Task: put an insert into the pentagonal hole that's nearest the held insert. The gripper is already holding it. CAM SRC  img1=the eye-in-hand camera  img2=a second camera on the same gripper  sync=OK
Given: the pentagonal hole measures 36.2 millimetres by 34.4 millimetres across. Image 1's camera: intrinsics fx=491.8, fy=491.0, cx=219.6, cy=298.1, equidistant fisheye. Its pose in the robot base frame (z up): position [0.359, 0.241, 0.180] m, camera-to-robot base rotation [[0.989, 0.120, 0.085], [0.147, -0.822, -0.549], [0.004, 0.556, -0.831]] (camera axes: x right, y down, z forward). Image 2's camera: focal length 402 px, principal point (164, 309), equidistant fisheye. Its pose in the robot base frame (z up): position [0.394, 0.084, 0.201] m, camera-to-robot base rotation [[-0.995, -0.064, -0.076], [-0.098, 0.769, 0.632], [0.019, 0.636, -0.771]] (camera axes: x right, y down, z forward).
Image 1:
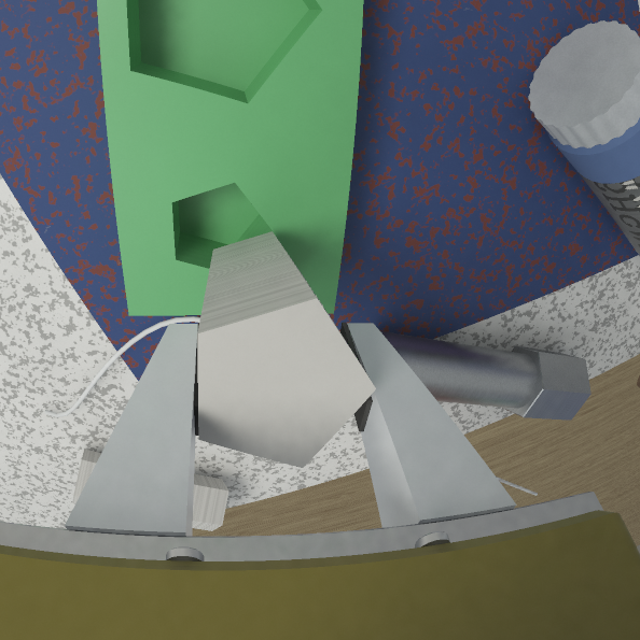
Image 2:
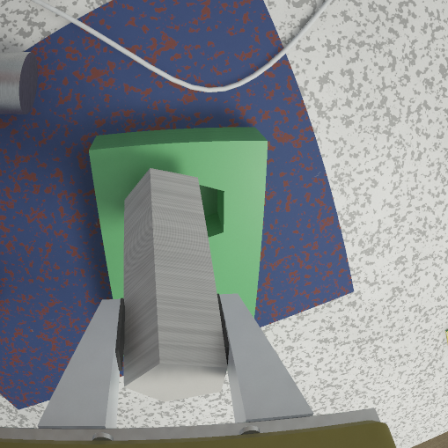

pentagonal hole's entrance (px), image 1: (217, 231)
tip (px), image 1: (255, 279)
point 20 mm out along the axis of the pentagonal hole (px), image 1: (217, 259)
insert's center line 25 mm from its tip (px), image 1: (259, 298)
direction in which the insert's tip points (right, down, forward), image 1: [0.02, -0.26, 0.96]
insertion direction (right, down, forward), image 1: [0.00, -0.56, 0.83]
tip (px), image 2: (164, 197)
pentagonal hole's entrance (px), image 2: (192, 213)
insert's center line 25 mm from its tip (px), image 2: (168, 238)
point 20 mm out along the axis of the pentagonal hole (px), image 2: (195, 233)
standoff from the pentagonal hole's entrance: 10.0 mm
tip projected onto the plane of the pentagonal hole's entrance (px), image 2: (164, 188)
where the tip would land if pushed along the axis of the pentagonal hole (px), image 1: (253, 265)
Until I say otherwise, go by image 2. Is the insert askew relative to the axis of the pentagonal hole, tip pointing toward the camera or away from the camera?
toward
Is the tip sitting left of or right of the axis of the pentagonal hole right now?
left
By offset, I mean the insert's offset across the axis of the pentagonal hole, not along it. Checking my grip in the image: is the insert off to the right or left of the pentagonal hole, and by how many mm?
Left, 11.7 mm
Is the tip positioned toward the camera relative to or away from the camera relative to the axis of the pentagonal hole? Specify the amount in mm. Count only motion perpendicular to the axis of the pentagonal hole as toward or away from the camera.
14.6 mm toward
